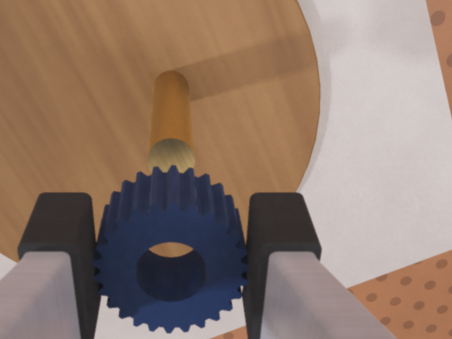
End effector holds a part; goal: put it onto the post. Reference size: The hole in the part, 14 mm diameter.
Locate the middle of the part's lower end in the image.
(171, 230)

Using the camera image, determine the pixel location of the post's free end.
(171, 160)

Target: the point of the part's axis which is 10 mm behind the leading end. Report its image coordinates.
(171, 254)

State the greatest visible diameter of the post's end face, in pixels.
48

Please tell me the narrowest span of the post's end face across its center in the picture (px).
44

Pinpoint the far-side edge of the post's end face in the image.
(171, 182)

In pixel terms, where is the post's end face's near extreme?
(171, 138)

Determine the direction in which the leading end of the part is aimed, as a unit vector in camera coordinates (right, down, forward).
[-0.01, -0.56, 0.83]

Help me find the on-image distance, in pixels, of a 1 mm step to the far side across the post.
3.5

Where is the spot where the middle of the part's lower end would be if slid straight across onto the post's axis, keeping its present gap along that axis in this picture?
(171, 225)

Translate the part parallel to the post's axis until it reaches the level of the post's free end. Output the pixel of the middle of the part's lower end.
(170, 164)

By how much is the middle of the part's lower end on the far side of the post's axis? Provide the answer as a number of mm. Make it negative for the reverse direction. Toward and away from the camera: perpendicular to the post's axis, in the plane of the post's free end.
1.1

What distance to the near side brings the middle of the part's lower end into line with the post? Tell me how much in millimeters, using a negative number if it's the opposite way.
1.1

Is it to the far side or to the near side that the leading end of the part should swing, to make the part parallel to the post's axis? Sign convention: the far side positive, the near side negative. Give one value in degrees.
0
